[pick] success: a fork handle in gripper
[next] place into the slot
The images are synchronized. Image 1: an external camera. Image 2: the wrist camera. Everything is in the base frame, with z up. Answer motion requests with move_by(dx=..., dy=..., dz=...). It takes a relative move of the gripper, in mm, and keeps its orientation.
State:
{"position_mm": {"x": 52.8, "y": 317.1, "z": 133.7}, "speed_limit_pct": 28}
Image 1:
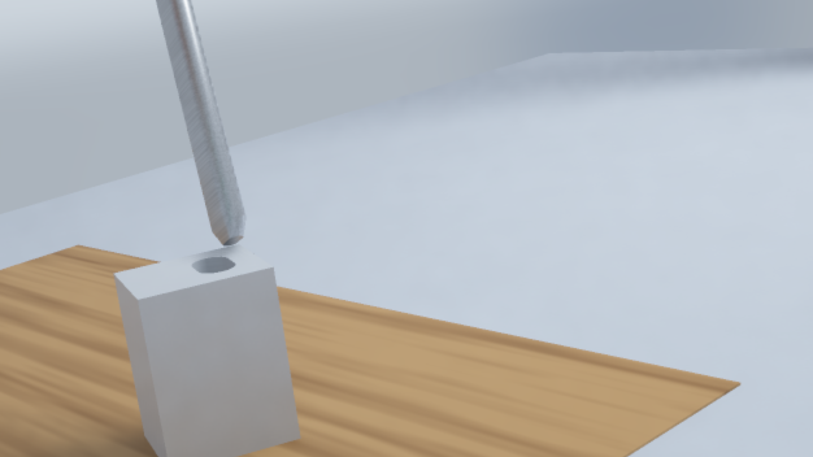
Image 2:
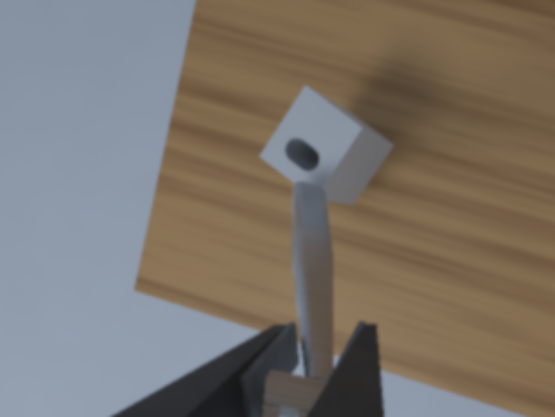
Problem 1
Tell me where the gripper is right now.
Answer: {"x": 52.8, "y": 317.1, "z": 133.7}
